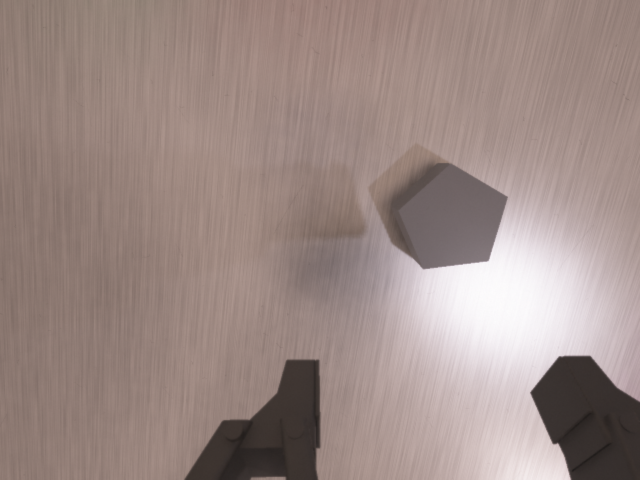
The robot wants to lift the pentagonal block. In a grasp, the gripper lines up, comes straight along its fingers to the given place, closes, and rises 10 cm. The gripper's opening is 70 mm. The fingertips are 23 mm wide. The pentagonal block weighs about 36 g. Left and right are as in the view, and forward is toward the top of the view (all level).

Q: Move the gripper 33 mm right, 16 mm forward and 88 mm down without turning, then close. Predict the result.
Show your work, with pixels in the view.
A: Open fingertips: [380, 256] and [511, 254]
Their height above the table: 12 mm
Way in: clear.
The fingers overlap it by 10 mm from their tips.
Width at the pads: 41 mm
Once gripped, the pads press on it about 20° from head-on.
Weight: about 36 g
Center of mass: [446, 218]
The pads can hold that.
Answer: It's held firmly, and lifts cleanly.

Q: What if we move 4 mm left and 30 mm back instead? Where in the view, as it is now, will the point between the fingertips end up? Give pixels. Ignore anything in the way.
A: [412, 459]

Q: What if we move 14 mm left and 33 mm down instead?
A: [371, 329]

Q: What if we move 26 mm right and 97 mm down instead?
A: [425, 279]

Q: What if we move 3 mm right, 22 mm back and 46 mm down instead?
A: [403, 361]

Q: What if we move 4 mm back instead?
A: [430, 388]

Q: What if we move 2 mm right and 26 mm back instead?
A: [431, 449]

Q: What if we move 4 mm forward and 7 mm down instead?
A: [425, 353]

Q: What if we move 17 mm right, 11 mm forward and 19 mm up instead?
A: [522, 378]
